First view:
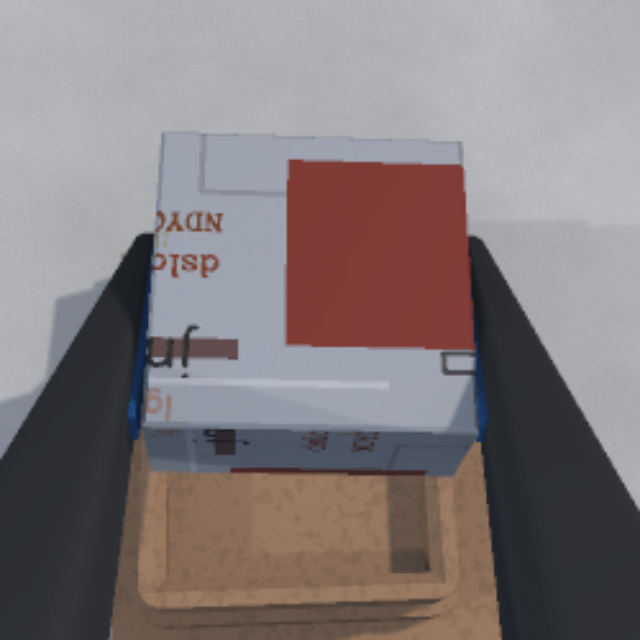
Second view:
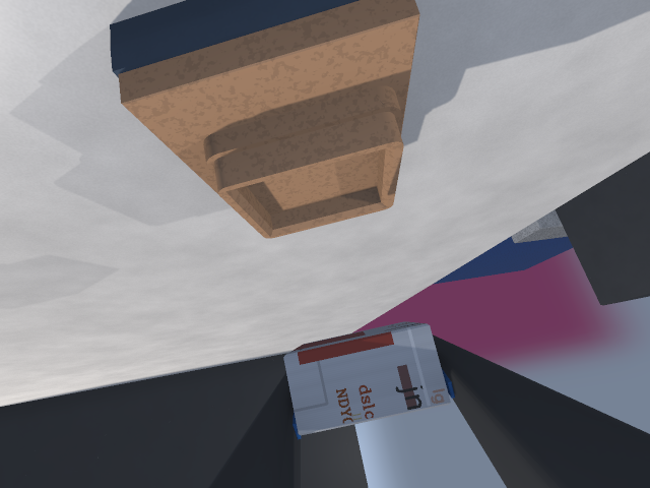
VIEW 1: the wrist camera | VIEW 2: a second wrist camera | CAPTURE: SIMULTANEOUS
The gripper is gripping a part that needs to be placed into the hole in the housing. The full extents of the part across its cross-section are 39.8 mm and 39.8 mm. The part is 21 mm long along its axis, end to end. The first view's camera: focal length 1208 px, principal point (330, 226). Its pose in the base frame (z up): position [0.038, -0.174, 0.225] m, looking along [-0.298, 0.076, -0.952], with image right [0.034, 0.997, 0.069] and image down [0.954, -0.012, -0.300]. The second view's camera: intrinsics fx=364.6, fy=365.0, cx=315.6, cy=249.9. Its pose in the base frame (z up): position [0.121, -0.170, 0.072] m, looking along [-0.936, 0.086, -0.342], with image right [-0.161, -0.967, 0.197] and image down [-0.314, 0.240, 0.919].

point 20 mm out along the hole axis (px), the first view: (301, 413)
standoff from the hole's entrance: 46 mm
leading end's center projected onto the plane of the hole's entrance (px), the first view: (292, 414)
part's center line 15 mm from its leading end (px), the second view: (365, 383)
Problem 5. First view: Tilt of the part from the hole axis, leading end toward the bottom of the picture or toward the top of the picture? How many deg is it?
down, 4°
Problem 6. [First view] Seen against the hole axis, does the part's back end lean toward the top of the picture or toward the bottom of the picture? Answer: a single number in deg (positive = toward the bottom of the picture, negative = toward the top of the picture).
-4
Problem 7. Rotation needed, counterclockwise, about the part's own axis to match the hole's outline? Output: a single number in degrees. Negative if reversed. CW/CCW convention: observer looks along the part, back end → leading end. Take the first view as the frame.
2
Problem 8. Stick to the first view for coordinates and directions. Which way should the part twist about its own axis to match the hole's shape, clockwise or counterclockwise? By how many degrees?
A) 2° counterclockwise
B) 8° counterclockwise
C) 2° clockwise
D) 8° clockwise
A
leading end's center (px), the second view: (354, 335)
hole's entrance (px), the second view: (320, 200)
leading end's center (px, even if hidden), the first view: (304, 334)
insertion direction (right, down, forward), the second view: [-0.21, -0.94, 0.25]
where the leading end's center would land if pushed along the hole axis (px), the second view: (323, 205)
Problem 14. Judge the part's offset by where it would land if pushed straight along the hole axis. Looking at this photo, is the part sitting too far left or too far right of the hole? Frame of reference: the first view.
It's sitting too far left.
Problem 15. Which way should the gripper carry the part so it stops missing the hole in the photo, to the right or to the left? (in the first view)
It should carry it to the right.
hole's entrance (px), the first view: (296, 442)
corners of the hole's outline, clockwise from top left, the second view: (234, 192), (387, 151), (382, 206), (274, 234)
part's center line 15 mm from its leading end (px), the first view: (310, 291)
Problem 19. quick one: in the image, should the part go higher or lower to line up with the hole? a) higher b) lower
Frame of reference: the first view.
b
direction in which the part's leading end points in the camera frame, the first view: [-0.07, 0.44, 0.89]
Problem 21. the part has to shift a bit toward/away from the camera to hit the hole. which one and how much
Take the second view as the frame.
toward, 5 mm
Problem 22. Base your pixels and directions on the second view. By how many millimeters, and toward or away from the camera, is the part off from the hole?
5 mm away from the camera.
